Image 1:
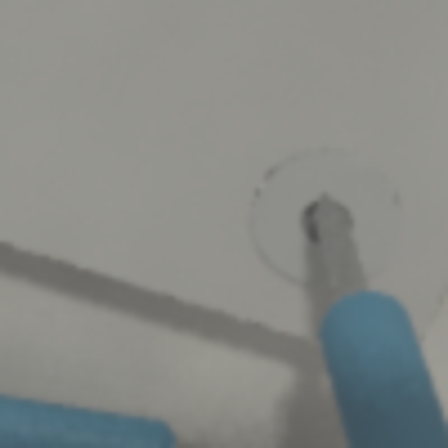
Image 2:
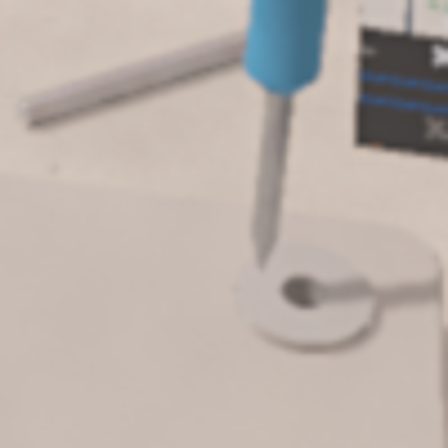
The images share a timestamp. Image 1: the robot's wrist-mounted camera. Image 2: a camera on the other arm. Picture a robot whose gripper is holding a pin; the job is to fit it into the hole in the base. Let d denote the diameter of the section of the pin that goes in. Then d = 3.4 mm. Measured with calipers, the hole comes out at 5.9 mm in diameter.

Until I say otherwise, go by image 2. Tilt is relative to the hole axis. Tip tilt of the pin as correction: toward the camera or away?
As correction, the tip should be tilted 12° away from the camera.

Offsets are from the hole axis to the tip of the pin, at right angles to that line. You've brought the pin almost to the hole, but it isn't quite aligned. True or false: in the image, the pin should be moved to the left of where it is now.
False

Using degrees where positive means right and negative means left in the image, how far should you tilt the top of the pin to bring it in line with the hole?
4°

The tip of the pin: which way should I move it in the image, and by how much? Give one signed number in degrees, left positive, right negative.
4°

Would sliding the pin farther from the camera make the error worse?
No

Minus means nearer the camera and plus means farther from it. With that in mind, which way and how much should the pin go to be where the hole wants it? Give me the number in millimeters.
+2.6 mm
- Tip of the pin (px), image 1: (322, 193)
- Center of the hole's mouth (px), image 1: (326, 222)
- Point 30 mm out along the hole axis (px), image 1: (302, 373)
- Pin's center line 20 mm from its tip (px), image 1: (352, 291)
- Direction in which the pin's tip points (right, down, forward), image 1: [-0.22, -0.54, 0.82]
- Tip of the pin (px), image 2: (260, 270)
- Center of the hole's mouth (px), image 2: (304, 292)
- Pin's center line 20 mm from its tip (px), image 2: (276, 123)
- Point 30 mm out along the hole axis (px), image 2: (345, 106)
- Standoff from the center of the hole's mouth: 4.6 mm
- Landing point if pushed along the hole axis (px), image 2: (255, 297)
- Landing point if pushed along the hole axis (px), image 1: (325, 174)

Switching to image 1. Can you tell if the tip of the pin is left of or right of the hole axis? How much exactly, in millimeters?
0.9 mm left

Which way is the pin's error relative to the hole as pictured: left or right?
Left
